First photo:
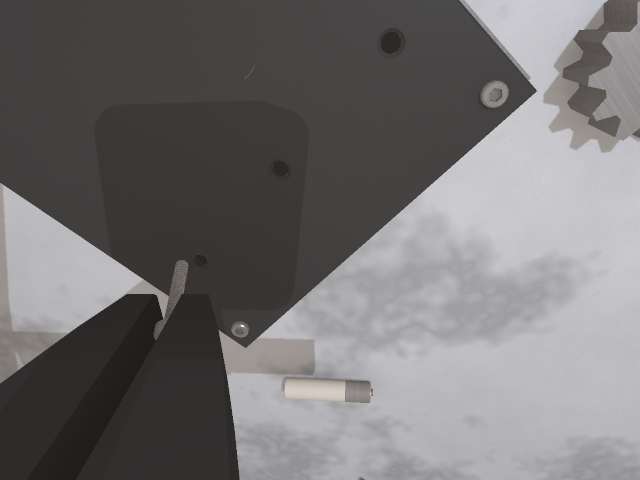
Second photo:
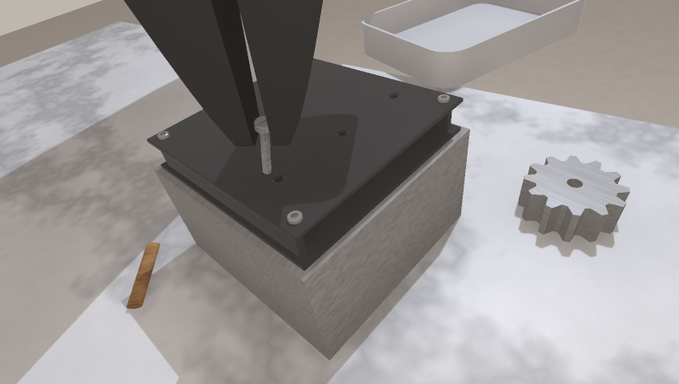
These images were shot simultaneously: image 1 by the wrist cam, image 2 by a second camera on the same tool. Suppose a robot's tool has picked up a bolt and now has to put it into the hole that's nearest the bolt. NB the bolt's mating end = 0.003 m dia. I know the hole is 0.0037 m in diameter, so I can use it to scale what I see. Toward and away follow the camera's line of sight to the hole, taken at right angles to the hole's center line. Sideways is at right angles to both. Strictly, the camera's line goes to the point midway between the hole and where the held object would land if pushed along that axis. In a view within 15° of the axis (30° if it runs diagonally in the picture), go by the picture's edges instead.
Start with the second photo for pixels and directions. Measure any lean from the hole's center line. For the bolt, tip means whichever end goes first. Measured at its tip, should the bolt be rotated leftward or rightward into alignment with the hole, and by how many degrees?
Rightward, 10°
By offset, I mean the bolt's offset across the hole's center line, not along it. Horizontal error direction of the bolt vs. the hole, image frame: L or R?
L
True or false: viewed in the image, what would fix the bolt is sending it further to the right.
True
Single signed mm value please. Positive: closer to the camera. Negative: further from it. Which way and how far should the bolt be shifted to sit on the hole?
1.7
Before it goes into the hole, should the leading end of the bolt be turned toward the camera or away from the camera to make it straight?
toward
